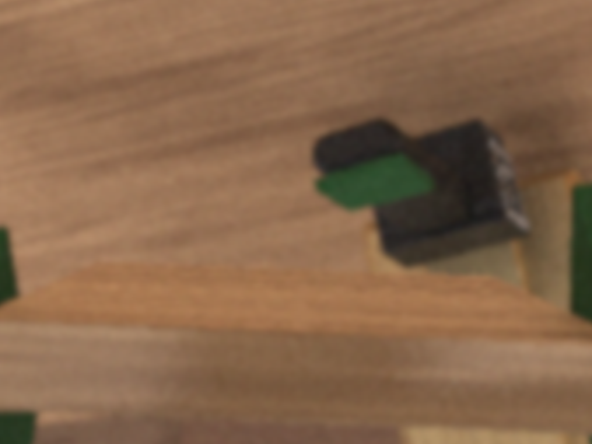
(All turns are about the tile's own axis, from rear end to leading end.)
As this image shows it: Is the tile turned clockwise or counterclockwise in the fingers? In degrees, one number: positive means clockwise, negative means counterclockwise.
6.4

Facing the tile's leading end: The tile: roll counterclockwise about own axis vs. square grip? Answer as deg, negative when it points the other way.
6.4

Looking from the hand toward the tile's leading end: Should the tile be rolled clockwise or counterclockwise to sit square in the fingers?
Counterclockwise
